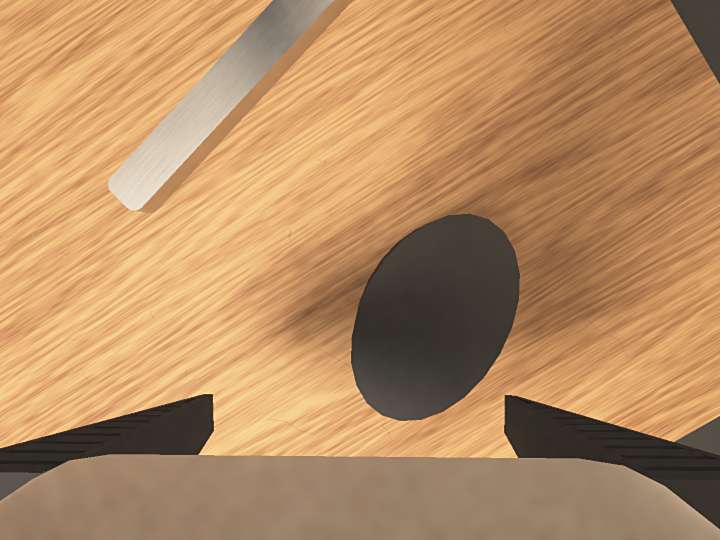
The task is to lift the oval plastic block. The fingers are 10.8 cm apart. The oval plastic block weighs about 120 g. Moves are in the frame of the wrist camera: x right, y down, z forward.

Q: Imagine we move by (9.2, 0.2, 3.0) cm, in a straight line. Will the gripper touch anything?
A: Yes.

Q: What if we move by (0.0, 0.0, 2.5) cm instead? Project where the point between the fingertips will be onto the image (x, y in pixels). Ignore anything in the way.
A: (357, 390)

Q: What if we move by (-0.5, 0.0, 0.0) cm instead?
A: (345, 413)

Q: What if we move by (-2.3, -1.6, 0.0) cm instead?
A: (295, 371)

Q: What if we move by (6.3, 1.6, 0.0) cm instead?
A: (527, 455)

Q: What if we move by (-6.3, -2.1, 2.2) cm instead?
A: (211, 344)
